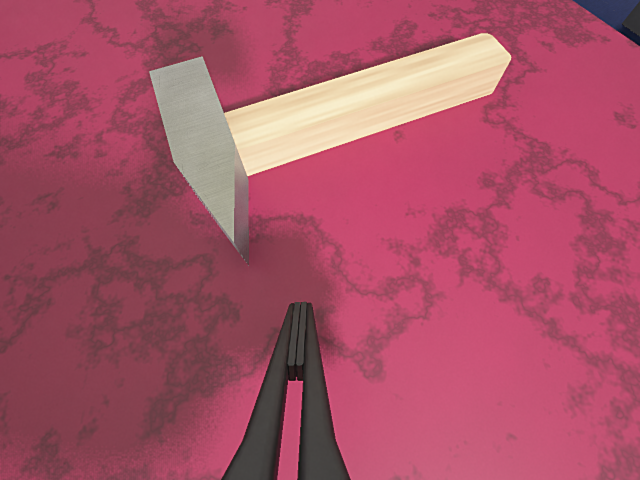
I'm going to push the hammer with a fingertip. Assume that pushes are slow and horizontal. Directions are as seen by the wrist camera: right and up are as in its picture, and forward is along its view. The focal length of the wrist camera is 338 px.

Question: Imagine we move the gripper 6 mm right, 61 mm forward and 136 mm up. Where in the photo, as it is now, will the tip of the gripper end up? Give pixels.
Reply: (316, 55)

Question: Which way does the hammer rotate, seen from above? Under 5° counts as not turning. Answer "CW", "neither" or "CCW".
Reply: CCW

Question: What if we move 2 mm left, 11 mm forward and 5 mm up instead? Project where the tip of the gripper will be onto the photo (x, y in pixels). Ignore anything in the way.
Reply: (298, 293)
